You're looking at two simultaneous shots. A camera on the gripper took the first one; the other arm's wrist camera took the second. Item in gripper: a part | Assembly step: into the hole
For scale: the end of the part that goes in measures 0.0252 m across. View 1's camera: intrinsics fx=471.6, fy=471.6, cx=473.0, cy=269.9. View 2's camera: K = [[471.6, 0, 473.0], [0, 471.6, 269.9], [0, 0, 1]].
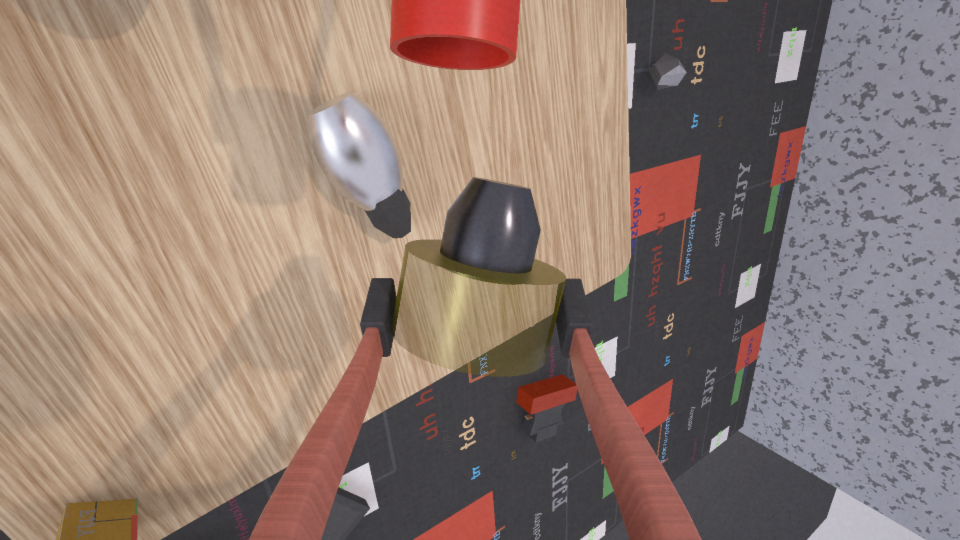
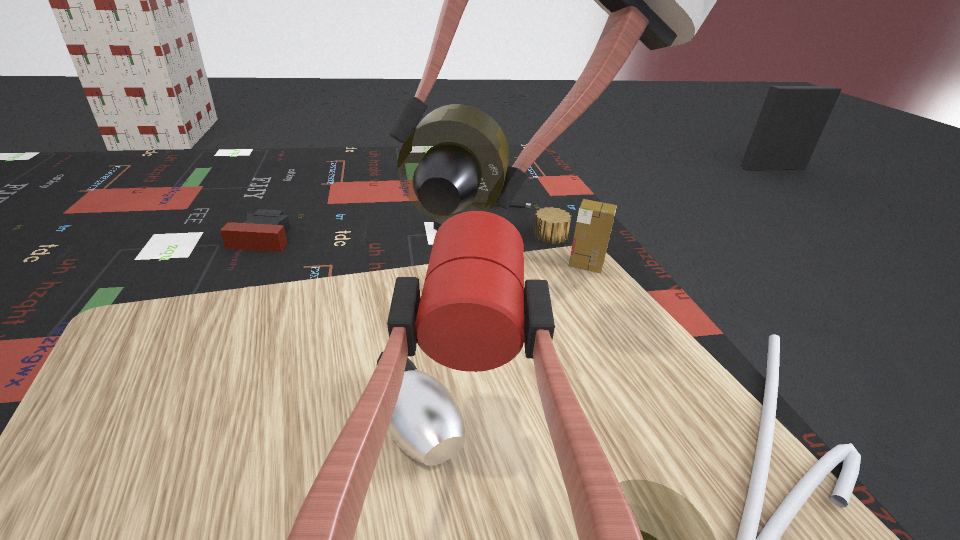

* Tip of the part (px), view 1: (501, 182)
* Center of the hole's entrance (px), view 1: (453, 54)
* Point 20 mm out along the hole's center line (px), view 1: (448, 144)
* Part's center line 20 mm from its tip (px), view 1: (486, 257)
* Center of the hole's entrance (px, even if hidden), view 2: (478, 248)
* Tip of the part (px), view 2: (439, 196)
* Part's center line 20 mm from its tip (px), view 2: (449, 175)
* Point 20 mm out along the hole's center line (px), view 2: (482, 213)
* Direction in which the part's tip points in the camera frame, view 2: [-0.15, 0.55, -0.82]
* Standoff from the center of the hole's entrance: 28.1 mm
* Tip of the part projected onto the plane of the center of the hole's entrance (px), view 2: (427, 243)
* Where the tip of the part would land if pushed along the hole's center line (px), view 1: (510, 67)

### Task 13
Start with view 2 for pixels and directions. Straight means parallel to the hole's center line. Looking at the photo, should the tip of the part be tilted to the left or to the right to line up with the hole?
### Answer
To the right.

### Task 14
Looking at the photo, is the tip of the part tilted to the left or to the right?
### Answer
To the left.

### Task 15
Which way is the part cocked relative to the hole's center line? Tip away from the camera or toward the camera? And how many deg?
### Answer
5.9° toward

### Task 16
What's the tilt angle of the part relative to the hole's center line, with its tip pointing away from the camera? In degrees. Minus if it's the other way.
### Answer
-5.9

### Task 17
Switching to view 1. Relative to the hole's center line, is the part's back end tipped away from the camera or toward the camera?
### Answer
Away
